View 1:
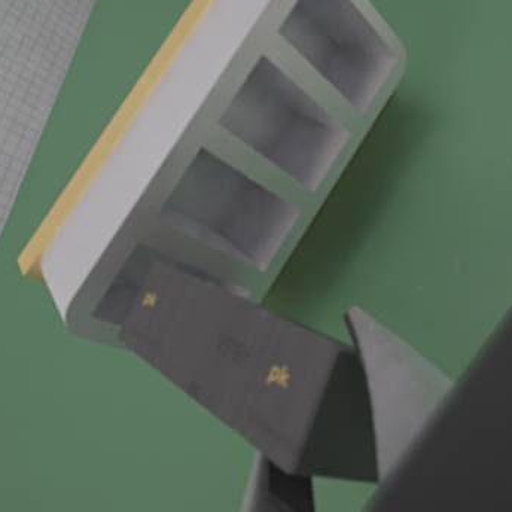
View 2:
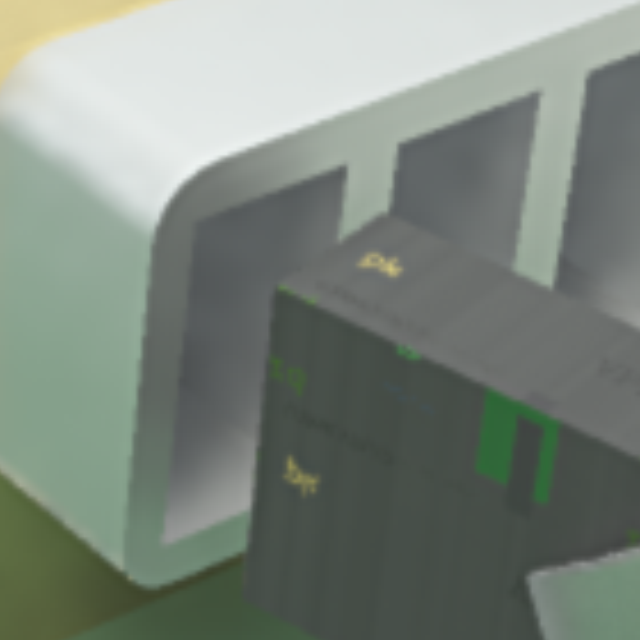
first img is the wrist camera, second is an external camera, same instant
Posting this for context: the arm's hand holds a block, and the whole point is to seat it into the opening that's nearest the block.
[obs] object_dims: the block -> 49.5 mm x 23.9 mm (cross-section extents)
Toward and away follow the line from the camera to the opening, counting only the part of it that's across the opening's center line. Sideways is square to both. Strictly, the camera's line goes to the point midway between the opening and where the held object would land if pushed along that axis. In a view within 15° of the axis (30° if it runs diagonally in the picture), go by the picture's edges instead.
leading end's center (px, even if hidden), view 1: (197, 319)
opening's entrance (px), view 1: (178, 302)
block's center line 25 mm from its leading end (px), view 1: (245, 347)
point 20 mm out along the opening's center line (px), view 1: (205, 336)
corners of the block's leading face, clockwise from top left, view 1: (154, 261), (260, 306), (234, 369), (118, 336)
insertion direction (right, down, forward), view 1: [-0.57, -0.29, 0.77]
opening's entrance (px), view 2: (254, 357)
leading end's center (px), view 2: (307, 405)
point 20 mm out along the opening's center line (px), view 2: (353, 432)
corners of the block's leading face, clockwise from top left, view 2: (274, 286), (375, 215), (338, 515), (241, 590)
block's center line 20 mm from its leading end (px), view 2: (433, 466)
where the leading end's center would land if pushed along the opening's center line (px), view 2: (256, 366)
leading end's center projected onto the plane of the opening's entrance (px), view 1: (183, 302)

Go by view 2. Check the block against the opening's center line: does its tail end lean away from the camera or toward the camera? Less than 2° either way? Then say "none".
away

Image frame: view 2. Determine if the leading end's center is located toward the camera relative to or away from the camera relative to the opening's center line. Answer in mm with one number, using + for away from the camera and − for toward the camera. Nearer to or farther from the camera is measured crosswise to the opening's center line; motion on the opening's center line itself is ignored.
+2

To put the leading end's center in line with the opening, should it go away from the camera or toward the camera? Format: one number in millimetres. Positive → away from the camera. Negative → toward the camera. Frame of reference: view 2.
-2

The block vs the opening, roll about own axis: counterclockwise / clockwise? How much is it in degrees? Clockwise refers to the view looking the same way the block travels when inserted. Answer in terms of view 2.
0°

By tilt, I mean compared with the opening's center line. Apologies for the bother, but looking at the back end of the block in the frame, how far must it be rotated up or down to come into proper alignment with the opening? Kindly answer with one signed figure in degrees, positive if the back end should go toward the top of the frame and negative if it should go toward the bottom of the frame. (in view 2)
-10°
